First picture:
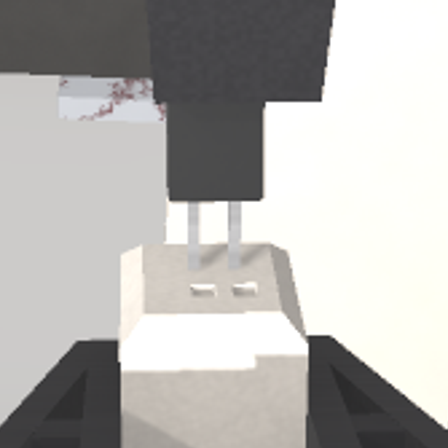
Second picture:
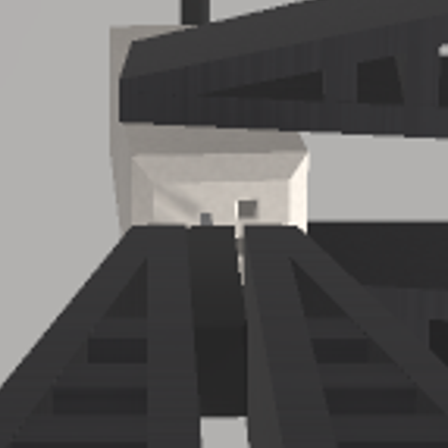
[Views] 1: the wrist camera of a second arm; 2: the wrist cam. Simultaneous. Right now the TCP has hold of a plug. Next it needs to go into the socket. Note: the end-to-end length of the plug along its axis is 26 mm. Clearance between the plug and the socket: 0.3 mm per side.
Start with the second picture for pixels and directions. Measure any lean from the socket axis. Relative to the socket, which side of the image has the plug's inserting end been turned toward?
Right

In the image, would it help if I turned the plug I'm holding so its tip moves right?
No

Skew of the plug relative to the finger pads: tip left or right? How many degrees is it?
0°

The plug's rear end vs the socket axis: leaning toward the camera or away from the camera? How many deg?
toward, 1°

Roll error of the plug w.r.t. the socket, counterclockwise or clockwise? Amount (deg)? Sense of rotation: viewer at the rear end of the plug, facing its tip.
counterclockwise, 2°

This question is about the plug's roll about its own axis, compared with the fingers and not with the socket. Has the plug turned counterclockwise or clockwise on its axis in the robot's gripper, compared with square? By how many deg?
counterclockwise, 2°
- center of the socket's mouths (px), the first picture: (224, 290)
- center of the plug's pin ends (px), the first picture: (213, 267)
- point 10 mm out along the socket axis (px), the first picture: (225, 183)
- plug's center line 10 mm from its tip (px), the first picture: (214, 159)
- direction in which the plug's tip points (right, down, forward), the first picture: [0.01, 0.95, 0.31]
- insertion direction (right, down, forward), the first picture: [0.01, 0.93, 0.37]
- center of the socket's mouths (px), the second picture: (246, 227)
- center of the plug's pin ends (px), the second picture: (206, 236)
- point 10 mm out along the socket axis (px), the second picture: (261, 272)
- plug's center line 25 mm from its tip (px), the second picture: (217, 363)
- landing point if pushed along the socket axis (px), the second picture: (206, 235)
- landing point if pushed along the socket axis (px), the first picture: (213, 269)

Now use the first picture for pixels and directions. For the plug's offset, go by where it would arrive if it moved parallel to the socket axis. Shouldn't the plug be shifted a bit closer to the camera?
Yes

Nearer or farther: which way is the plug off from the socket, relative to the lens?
Farther

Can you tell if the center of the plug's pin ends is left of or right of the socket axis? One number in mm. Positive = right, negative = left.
-1

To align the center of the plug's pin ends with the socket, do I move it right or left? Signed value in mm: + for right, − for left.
+1
